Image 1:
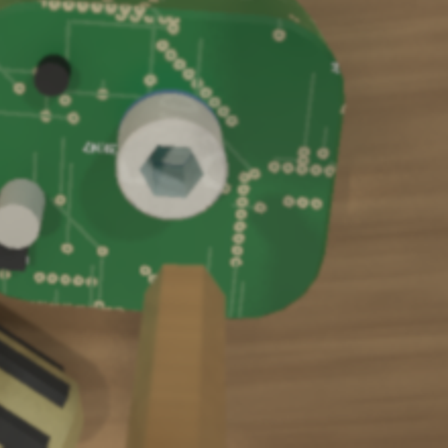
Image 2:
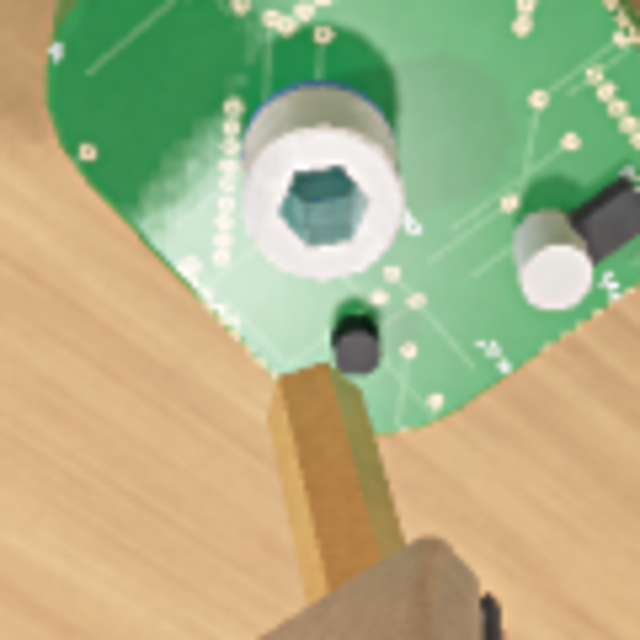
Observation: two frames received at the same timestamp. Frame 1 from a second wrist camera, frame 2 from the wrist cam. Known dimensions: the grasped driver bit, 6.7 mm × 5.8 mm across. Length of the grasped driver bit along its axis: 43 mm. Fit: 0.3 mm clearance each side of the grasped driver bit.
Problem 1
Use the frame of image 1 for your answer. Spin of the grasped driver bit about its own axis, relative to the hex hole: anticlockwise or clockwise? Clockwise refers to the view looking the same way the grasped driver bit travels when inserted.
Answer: anticlockwise
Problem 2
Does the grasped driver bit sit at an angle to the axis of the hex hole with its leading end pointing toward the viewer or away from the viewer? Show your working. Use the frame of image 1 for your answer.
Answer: Leading end at x=185, y=291
10 mm back along its center line: x=179, y=380
If it were straight, that would be at x=191, y=375
The difference has a component of 5.3 px away from the viewer
At about 11.64 px/mm, that's 5.3 / 11.64 = 0.5 mm
Its back end leans asin(0.5 / 10) = 3° that way, so its leading end points toward the viewer
=> toward
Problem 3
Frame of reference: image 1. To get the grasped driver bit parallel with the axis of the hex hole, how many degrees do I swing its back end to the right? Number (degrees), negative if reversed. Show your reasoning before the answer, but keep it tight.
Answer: Leading end at x=185, y=291
10 mm back along its center line: x=179, y=380
If it were straight, that would be at x=191, y=375
The difference has a component of 12.1 px to the left
At about 13.67 px/mm, that's 12.1 / 13.67 = 0.9 mm
Its back end leans asin(0.9 / 10) = 5° that way, so its leading end points to the right
=> 5
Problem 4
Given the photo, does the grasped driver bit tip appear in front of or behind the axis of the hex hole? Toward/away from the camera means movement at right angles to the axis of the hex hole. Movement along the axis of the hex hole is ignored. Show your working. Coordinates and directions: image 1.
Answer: Image 1: leading end at x=185, y=291, hex hole at x=171, y=171
Image 2: leading end at x=313, y=399, hex hole at x=324, y=207
Let g be the gap along the axis, d the offset away from image 1's camera, and s the offset to the right in image 1
s ≈ 0.5 mm
In image 1 it looks 9.9 mm out along the axis: 0.47 g + 0.88 d = 9.9
In image 2 it looks 12.3 mm out along the axis: 0.44 g - 0.59 d - 0.68 s = 12.3
Solving: g = 25.5 mm, d = -2.4 mm
=> in front
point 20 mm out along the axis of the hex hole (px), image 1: x=178, y=276
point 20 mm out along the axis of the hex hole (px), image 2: x=337, y=338
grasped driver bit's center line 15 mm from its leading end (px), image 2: x=347, y=534
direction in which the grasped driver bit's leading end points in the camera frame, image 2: [-0.18, -0.69, 0.70]
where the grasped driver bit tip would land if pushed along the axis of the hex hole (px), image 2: x=298, y=224
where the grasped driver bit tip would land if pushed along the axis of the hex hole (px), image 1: x=174, y=152
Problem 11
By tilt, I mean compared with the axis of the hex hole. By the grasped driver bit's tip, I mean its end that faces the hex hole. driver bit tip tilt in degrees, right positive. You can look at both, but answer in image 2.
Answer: -5
